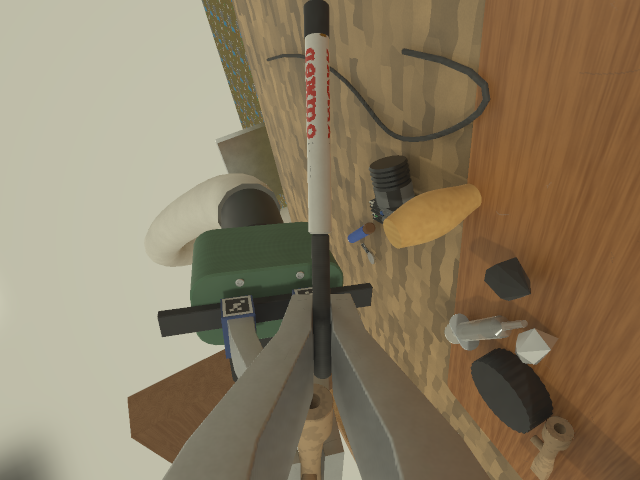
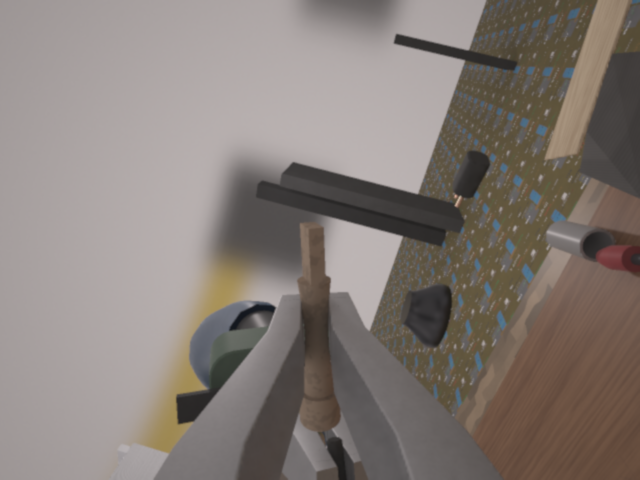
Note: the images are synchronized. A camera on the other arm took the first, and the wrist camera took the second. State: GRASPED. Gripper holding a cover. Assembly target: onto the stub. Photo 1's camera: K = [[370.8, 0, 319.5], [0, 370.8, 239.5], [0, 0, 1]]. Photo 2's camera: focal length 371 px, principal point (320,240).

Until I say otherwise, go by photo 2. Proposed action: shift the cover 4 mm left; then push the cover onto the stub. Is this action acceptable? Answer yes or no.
No. That move goes the wrong way. Tilt the cover's back end 3.2° left and 23.3° away from the camera, pivoting on its leading end. Shift the cover 4 mm right. Then slide it straight on.

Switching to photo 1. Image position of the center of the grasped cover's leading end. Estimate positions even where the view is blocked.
(311,400)

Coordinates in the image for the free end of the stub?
(322,375)

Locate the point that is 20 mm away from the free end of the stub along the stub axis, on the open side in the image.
(323,435)

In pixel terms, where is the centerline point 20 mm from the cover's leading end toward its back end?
(310,439)

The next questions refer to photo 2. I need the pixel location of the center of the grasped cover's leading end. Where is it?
(320,417)

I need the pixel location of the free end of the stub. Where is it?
(334,439)

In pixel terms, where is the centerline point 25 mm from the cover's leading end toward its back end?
(317,354)

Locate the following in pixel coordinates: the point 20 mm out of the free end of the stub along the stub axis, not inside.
(327,380)

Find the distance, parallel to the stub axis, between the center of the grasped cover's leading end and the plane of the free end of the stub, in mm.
8 mm

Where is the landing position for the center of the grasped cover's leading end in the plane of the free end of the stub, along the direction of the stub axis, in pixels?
(322,440)

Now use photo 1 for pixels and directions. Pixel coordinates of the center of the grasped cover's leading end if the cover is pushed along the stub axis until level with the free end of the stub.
(310,377)
